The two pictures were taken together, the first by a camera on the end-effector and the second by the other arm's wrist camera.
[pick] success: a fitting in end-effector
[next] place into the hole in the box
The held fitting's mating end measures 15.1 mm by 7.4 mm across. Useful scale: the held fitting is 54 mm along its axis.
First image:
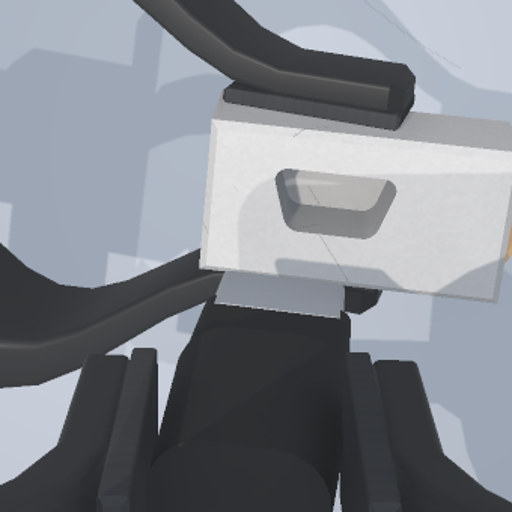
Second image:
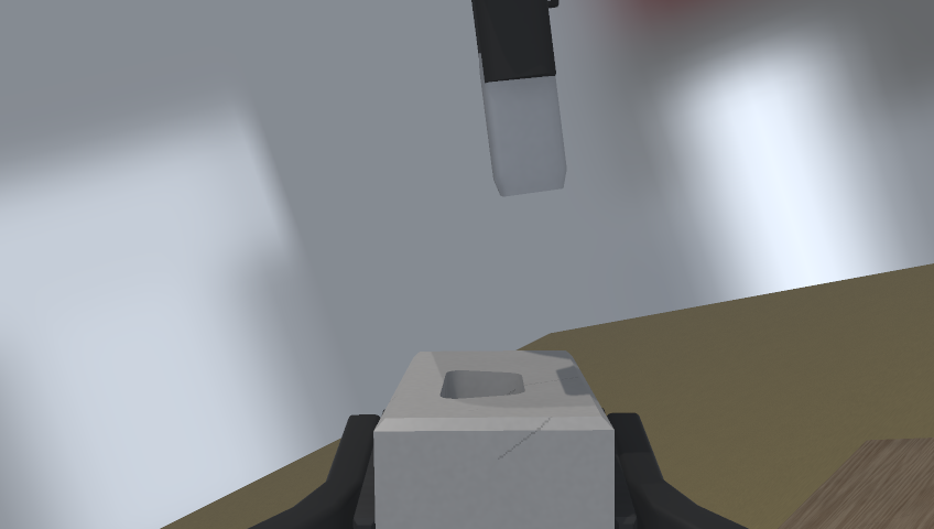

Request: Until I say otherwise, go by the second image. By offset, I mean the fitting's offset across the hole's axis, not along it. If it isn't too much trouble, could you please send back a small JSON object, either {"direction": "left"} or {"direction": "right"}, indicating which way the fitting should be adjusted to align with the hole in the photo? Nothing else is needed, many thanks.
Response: {"direction": "left"}
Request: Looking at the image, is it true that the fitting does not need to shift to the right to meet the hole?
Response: Yes
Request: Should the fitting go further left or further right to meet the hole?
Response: left
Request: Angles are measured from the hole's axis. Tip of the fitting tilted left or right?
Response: Right
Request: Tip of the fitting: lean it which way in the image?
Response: Left
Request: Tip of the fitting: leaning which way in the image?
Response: Right
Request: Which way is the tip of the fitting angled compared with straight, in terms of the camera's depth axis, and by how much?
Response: Away from the camera, 2.0°
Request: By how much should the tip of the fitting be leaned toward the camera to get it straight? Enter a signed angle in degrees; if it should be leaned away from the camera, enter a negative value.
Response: 2.0°
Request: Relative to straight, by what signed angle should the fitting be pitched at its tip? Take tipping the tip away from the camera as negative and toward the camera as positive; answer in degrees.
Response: +2.0°
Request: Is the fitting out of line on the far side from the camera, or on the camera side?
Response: On the camera side, 5.5 mm.
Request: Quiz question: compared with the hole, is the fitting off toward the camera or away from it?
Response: Toward it
